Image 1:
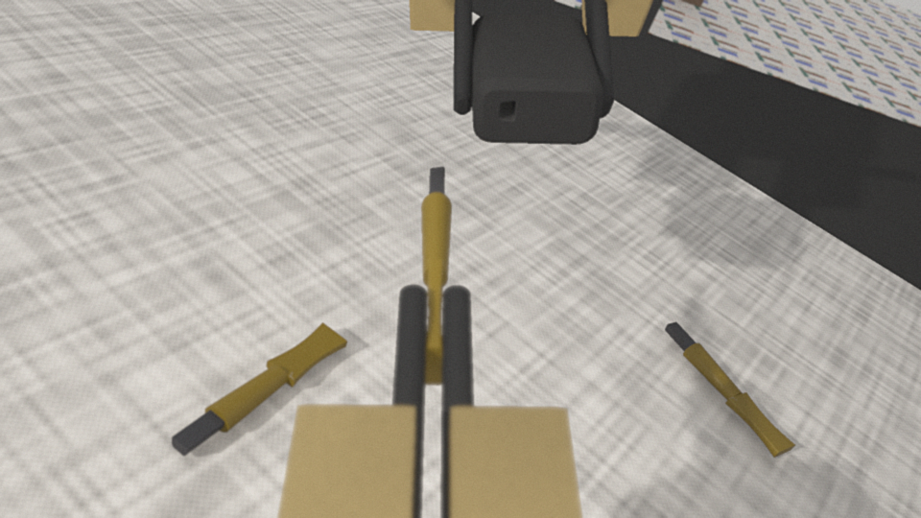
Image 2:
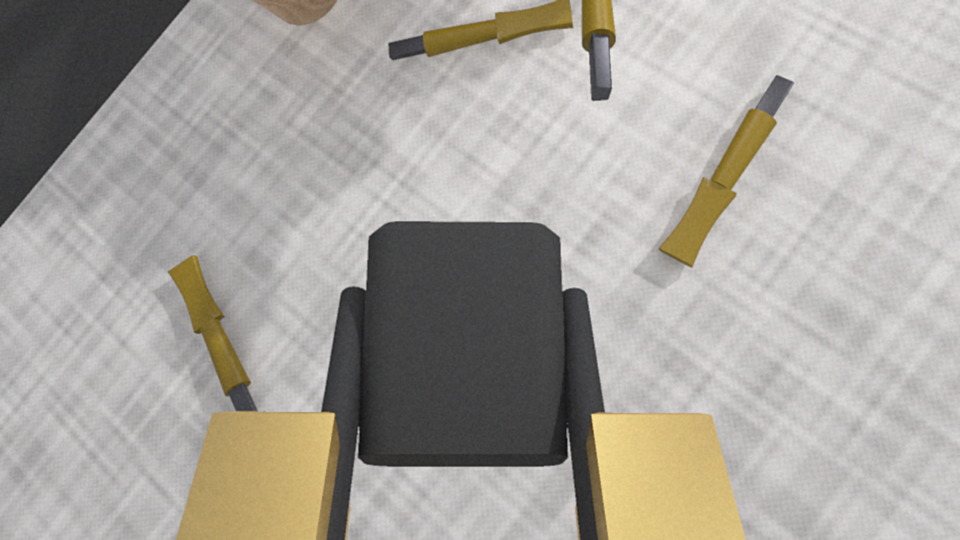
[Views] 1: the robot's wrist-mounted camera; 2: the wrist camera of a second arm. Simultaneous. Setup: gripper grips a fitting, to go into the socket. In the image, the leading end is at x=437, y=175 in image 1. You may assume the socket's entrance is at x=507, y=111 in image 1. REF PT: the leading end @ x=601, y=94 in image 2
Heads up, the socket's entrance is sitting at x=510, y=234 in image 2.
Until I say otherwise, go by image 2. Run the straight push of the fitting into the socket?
No. Shift the fitting 15.0 mm left and 1.9 mm towards the camera. Then slide it straight in.
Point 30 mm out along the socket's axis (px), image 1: x=516, y=194
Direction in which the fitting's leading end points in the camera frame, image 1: [-0.01, -0.66, 0.75]
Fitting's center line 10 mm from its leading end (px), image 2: x=598, y=41
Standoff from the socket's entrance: 24.5 mm
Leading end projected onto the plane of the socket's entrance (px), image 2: x=609, y=235
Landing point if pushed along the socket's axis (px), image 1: x=438, y=109
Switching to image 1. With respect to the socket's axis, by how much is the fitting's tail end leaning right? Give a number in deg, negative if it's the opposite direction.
0
